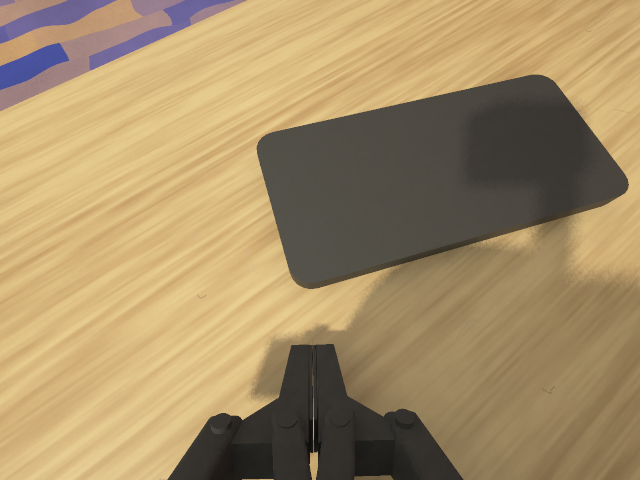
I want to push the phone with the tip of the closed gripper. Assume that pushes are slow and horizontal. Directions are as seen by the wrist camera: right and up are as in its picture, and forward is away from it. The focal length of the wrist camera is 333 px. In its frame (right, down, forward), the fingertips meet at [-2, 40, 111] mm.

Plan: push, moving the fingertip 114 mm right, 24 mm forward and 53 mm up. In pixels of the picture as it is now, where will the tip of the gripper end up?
[594, 207]

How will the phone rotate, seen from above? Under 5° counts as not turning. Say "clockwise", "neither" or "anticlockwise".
neither
